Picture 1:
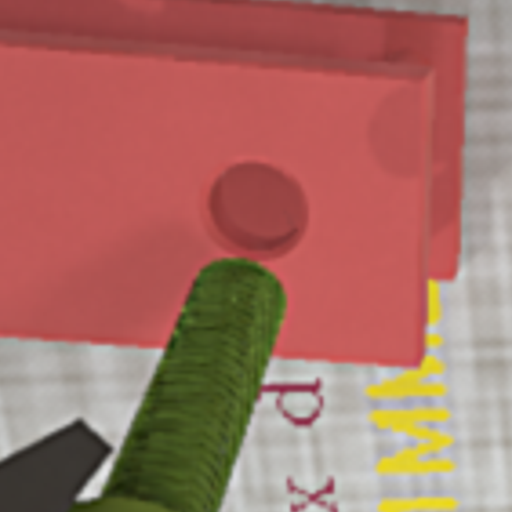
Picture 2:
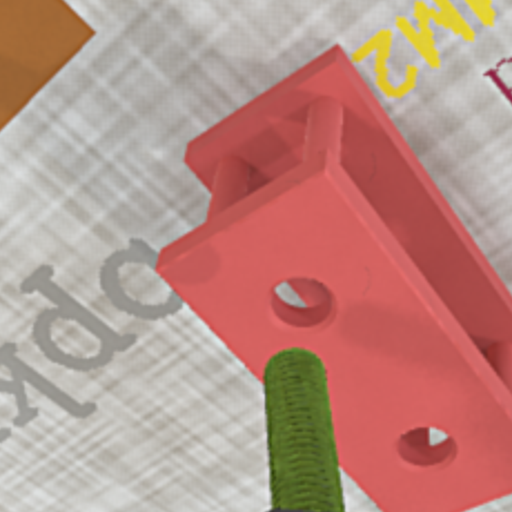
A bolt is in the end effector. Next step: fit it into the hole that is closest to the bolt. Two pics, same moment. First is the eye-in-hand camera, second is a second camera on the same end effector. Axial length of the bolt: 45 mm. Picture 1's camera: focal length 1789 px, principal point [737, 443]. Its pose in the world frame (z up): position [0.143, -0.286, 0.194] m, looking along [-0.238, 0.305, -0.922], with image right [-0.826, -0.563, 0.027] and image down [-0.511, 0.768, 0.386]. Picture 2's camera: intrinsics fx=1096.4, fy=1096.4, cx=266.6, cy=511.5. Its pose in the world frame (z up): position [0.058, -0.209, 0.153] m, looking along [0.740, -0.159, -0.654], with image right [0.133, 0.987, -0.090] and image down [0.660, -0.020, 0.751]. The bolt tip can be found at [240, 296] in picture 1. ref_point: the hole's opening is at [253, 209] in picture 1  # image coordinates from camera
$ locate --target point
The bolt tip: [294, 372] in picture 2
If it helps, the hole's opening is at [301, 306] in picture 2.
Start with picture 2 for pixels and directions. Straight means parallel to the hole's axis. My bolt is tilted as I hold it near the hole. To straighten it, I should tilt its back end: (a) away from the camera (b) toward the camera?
a
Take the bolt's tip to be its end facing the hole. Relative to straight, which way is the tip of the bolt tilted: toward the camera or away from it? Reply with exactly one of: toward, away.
away
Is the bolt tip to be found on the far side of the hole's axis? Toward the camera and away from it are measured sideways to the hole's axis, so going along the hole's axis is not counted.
no
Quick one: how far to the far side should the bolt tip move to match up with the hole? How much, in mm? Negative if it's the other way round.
3.7
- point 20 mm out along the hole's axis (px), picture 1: [199, 274]
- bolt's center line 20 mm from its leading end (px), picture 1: [190, 427]
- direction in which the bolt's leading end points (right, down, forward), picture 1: [-0.04, -0.55, 0.83]
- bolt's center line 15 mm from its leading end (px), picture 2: [301, 446]
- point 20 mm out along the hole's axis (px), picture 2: [289, 407]
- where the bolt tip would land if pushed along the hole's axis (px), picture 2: [304, 284]
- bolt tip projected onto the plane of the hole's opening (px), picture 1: [284, 237]
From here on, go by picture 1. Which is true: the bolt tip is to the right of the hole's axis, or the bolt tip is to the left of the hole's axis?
right
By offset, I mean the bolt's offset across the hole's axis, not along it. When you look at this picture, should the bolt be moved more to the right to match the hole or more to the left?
left
